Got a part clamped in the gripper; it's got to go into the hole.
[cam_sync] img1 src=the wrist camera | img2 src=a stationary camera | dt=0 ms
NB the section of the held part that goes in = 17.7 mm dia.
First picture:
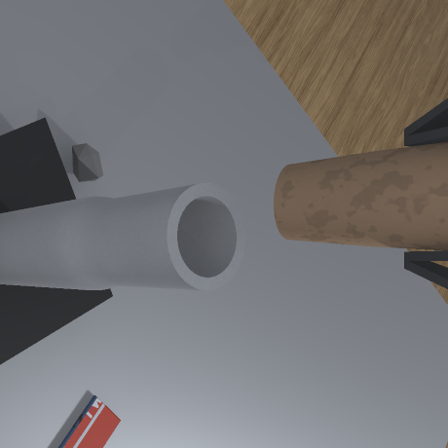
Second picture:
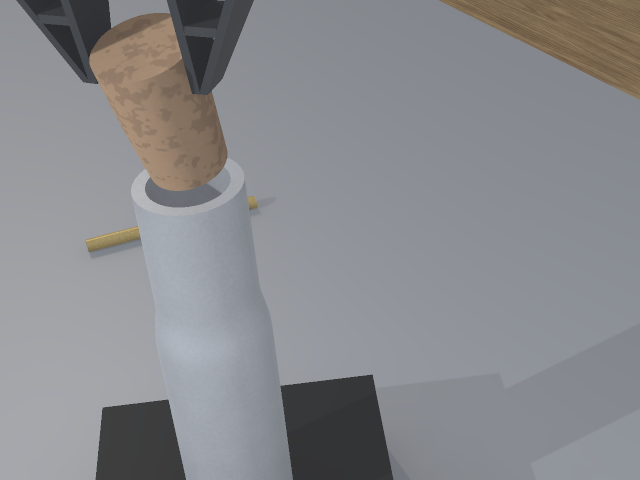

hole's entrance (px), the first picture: (207, 236)
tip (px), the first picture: (290, 202)
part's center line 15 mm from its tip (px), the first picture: (376, 199)
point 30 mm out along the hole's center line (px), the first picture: (348, 228)
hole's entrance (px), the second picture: (187, 183)
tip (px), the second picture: (188, 161)
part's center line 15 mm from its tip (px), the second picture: (164, 103)
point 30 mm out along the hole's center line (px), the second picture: (164, 52)
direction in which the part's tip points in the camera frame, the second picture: [0.20, 0.65, 0.73]
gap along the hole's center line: 12.4 mm
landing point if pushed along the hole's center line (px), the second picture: (197, 214)
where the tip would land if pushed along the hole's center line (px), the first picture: (239, 207)
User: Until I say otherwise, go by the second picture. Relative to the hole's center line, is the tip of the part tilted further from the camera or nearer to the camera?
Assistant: further
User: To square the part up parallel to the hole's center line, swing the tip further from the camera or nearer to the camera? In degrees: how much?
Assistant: 10 deg nearer
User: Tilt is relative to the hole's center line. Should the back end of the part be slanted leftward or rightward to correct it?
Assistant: It should be slanted rightward.
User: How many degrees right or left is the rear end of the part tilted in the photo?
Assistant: 10° left.
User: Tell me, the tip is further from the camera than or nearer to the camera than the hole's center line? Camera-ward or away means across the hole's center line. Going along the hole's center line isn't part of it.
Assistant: nearer
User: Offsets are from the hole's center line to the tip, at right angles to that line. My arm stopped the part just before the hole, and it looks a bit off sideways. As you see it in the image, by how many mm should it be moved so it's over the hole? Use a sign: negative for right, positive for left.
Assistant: +0.8 mm
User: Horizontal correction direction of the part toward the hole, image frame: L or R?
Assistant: L
